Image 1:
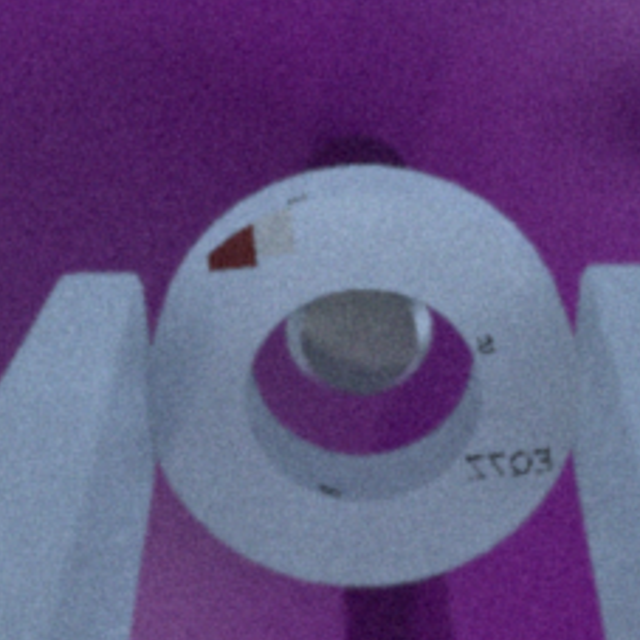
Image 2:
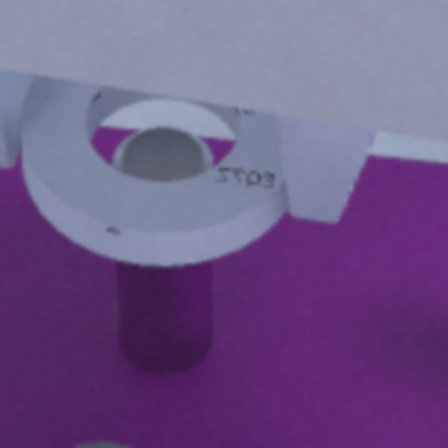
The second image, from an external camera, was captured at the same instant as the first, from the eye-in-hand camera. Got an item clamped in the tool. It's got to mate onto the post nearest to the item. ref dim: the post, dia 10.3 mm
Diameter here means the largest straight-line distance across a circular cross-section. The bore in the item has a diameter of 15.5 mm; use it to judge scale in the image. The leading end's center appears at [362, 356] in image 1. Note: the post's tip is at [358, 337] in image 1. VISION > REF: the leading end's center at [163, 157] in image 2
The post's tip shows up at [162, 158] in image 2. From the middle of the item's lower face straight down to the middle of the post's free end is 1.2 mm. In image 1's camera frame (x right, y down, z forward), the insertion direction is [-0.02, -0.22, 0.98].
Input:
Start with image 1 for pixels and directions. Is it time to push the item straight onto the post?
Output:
Yes. It's lined up and straight, so guide it straight on.
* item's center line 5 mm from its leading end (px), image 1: [363, 394]
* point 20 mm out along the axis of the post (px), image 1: [362, 513]
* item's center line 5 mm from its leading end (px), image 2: [163, 124]
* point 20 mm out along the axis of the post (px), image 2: [161, 21]
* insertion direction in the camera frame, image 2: [0.00, 0.56, 0.83]
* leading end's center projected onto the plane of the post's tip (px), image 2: [163, 164]
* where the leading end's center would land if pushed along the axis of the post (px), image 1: [362, 348]
